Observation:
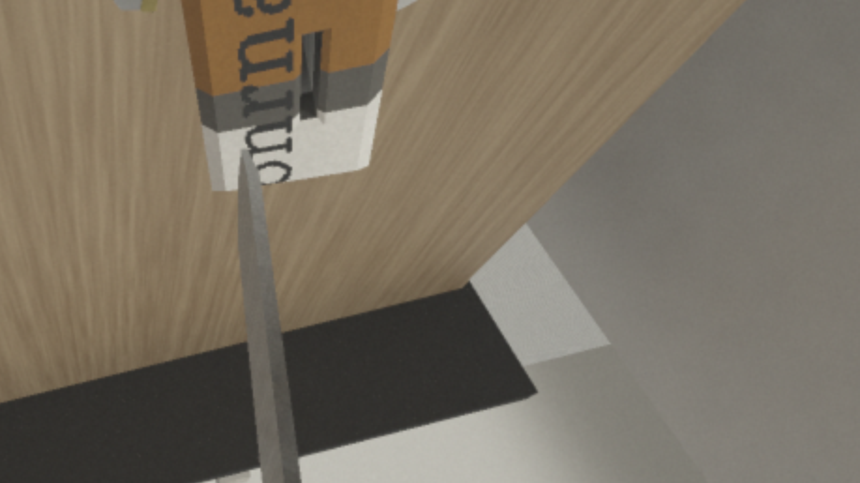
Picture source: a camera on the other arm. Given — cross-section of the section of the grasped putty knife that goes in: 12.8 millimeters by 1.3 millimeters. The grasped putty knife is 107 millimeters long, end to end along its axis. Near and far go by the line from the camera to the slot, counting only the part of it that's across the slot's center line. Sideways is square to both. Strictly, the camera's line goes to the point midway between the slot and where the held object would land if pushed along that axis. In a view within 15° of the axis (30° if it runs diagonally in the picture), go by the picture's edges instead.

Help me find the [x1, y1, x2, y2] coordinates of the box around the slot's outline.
[300, 35, 323, 125]
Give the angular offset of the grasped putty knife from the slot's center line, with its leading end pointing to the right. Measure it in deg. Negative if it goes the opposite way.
0
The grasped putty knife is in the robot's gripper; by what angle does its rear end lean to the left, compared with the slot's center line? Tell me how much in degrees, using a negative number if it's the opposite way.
0
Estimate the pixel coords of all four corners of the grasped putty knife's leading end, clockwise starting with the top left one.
(241, 148), (246, 148), (243, 178), (238, 178)
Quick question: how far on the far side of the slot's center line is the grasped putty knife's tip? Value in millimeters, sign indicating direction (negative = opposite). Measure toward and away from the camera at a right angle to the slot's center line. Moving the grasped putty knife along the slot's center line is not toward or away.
+1.9
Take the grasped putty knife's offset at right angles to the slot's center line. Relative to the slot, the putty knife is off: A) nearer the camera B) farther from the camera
B
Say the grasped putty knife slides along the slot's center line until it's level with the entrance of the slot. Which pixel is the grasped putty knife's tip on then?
(236, 114)
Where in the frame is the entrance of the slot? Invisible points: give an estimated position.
(311, 84)
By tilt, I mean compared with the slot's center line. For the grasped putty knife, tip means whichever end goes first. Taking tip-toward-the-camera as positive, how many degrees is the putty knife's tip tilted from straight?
-6 degrees
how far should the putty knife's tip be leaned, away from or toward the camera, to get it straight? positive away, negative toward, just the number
-6°
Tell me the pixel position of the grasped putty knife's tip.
(242, 163)
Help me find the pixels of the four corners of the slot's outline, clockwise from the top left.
(302, 39), (323, 35), (318, 122), (300, 125)
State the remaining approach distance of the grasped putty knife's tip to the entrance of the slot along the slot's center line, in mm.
8.0 mm
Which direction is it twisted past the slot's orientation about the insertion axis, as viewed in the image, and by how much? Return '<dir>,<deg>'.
clockwise,8
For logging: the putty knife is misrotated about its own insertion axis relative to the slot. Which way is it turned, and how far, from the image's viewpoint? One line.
clockwise 8 degrees
